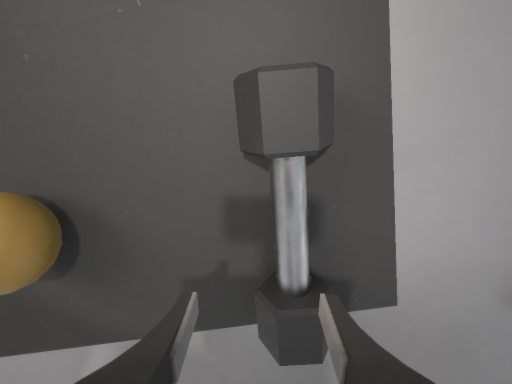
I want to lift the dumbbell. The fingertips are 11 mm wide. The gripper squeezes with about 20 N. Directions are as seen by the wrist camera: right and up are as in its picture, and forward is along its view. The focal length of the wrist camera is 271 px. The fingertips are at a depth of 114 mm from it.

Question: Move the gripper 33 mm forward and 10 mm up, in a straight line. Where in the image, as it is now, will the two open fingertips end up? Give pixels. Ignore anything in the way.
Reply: [211, 259] and [305, 260]

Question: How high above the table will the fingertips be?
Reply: 66 mm

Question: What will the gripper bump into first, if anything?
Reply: Nothing
